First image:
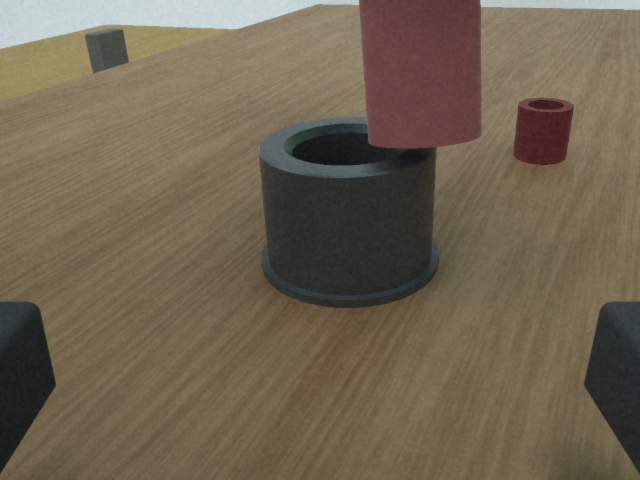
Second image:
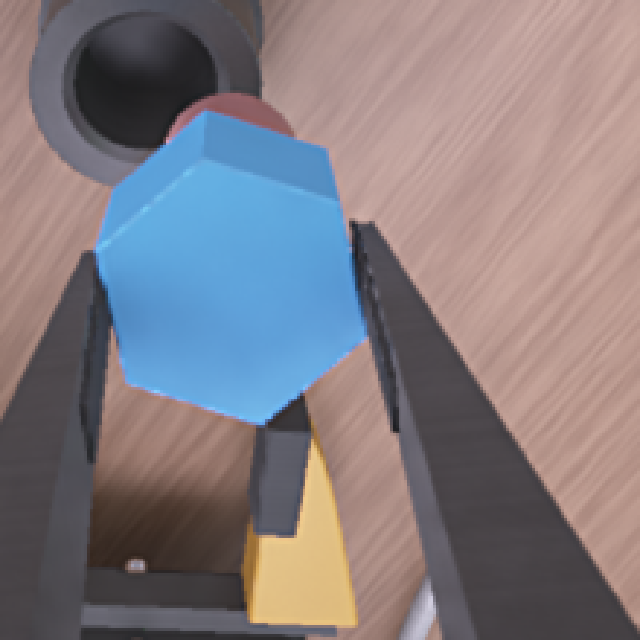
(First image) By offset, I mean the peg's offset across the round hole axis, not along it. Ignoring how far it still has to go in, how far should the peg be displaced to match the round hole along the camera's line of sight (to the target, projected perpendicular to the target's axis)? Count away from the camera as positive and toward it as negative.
+9 mm
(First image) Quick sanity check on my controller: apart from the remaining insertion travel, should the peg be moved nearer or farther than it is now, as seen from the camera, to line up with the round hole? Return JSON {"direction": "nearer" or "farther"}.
{"direction": "farther"}
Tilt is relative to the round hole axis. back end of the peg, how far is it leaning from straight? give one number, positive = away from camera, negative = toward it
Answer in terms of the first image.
+9°
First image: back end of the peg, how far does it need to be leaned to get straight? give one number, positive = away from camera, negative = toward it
-9°
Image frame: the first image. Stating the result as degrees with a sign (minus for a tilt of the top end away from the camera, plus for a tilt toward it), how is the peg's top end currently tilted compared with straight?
-9°
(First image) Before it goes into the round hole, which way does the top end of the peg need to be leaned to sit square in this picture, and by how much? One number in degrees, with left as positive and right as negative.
-4°
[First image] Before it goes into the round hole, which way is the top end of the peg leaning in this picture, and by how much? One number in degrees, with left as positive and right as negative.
4°
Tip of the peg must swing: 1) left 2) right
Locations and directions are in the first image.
1
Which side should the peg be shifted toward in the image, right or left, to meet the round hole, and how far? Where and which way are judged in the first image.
Left, 19 mm
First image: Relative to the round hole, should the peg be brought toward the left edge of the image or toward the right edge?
It should be brought toward the left edge.
